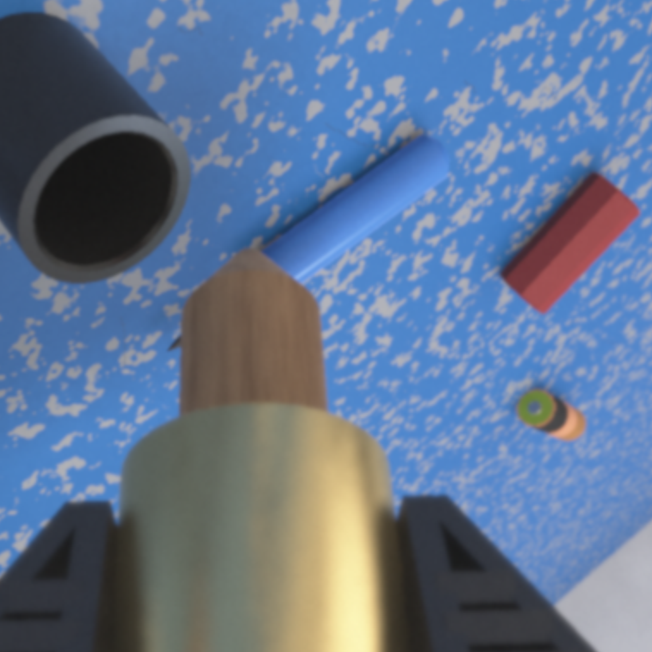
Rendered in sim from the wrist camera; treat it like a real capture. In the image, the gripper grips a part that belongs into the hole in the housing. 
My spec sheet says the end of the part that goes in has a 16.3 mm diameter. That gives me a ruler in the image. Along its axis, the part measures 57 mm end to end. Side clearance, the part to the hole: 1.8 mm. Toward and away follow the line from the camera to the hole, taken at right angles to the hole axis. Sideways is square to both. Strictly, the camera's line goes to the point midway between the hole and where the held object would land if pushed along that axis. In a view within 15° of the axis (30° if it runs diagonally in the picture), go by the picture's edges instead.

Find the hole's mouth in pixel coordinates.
(108, 205)
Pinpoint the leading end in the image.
(249, 259)
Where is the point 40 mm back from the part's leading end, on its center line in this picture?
(257, 551)
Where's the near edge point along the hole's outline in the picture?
(66, 161)
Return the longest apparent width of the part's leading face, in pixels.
29 px
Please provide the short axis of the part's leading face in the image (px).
21 px
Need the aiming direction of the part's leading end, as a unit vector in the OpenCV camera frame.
[-0.03, -0.86, 0.51]
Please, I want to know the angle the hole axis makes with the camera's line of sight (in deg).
46°
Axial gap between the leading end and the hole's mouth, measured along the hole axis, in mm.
19.3 mm
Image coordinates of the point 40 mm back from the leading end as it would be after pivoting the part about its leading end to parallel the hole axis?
(461, 496)
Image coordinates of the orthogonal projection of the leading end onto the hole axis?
(185, 299)
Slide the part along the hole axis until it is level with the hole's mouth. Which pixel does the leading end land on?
(168, 168)
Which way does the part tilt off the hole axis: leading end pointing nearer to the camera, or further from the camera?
Further
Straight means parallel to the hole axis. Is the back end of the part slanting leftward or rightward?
It slants leftward.
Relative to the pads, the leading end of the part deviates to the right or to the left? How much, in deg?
0°
